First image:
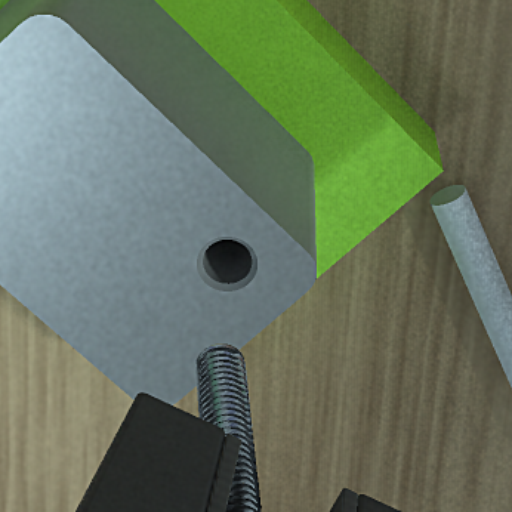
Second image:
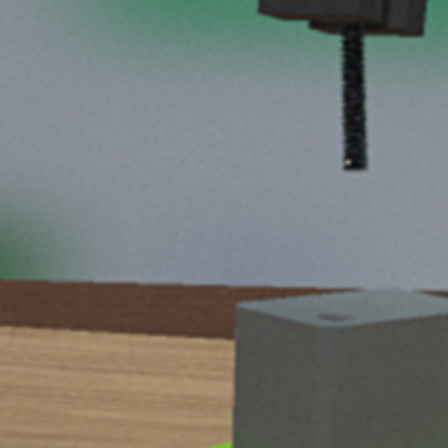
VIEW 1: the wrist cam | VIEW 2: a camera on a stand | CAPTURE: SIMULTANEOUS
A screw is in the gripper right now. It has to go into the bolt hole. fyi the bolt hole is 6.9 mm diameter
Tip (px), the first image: (220, 363)
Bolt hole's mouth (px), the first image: (227, 264)
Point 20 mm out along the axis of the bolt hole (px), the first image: (220, 332)
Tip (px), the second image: (355, 169)
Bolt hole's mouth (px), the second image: (334, 316)
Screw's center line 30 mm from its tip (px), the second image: (352, 32)
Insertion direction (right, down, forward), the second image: [-0.05, 0.98, 0.18]
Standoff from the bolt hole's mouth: 33.6 mm
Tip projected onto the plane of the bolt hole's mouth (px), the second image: (348, 318)
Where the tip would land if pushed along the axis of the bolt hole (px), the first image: (231, 243)

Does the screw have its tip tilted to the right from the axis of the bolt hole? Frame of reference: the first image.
No

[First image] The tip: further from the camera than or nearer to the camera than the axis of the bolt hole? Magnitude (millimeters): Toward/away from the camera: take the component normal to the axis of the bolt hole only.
Nearer, 3.3 mm

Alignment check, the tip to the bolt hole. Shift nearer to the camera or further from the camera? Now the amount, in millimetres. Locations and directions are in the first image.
Further, 3.3 mm

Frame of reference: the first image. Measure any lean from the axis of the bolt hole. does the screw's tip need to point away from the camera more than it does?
yes
